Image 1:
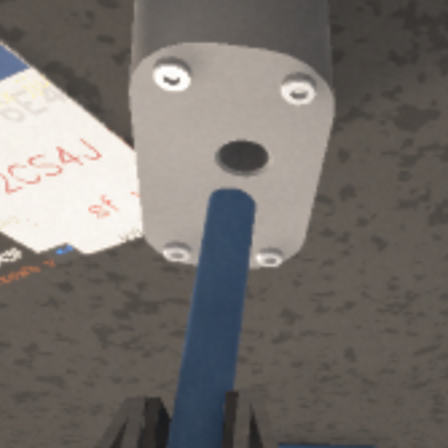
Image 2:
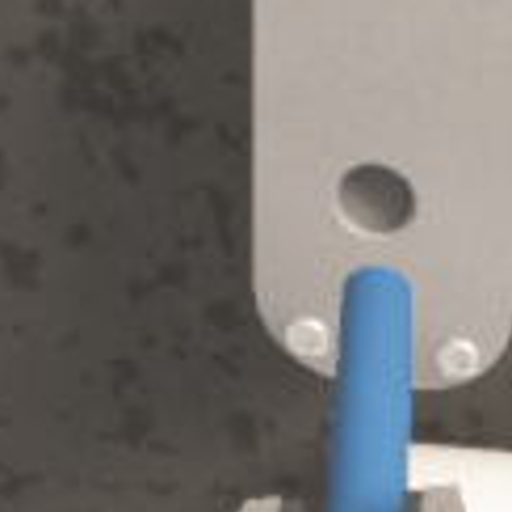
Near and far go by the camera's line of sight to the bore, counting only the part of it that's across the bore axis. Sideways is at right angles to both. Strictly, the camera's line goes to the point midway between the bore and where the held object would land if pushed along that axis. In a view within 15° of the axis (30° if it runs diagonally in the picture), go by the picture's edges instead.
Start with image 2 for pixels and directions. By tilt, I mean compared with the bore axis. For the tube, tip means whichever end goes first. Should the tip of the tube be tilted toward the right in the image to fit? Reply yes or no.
yes

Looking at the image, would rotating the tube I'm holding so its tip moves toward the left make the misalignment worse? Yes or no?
Yes

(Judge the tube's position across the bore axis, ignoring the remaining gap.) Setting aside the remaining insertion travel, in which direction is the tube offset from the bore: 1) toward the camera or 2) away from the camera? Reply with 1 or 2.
2

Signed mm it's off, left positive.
-2.6 mm

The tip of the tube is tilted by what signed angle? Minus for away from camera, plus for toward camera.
+7°

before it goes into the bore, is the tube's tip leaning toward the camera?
yes
